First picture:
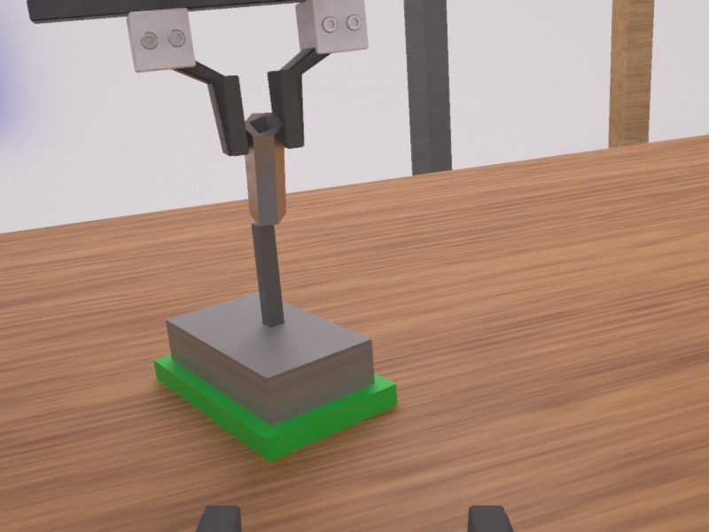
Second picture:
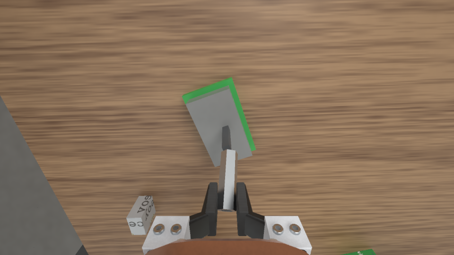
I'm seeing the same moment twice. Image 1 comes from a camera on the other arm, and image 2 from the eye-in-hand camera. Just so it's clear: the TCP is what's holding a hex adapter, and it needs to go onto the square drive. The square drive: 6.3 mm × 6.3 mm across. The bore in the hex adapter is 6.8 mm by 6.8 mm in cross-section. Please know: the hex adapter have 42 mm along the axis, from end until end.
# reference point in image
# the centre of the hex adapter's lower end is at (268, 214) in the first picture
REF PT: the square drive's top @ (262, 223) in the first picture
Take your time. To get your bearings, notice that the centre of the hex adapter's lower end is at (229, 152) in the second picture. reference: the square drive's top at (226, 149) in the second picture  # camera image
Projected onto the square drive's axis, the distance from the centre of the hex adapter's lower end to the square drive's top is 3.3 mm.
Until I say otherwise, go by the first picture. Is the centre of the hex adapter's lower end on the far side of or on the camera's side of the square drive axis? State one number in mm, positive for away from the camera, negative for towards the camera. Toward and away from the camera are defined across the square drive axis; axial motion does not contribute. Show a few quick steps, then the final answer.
The first picture: leading end at (268, 214), square drive at (262, 223)
The second picture: leading end at (229, 152), square drive at (226, 149)
Let g be the gap along the axis, d the offset away from the first picture's camera, and s the offset to the right in the first picture
s ≈ 2.4 mm
In the first picture it looks 3.1 mm out along the axis: 0.97 g + 0.23 d = 3.1
In the second picture it looks 2.6 mm out along the axis: 0.52 g - 0.84 d + 0.17 s = 2.6
Solving: g = 3.3 mm, d = -0.6 mm
Answer: -0.6

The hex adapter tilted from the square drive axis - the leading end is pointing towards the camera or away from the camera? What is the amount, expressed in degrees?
33° away
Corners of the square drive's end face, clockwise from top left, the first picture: (250, 223), (265, 220), (274, 222), (259, 226)
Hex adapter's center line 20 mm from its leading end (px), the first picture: (265, 173)
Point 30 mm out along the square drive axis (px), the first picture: (253, 141)
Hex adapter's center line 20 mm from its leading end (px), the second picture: (228, 177)
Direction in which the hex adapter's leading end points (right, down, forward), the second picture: [0.06, -0.84, 0.54]
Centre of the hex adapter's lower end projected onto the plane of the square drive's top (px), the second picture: (229, 150)
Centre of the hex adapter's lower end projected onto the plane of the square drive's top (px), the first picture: (269, 223)
